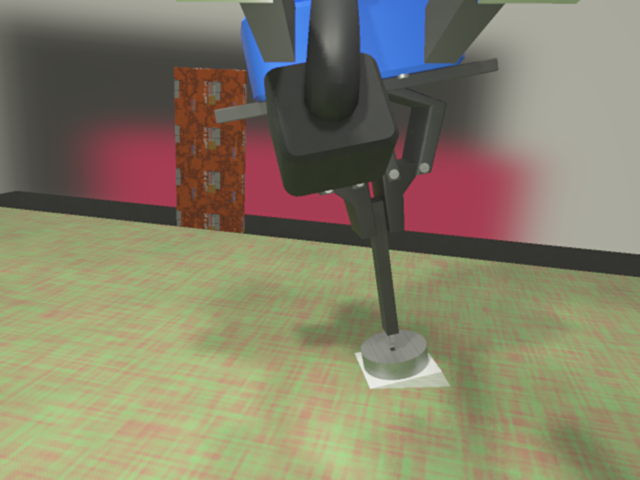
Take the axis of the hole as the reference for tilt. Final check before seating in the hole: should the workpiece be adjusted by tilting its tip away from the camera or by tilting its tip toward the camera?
It should be adjusted by tilting its tip 2.5° toward the camera.
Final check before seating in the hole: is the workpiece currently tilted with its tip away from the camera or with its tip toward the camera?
It is tilted with its tip 2.5° away from the camera.
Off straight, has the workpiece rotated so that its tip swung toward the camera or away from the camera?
Away from the camera
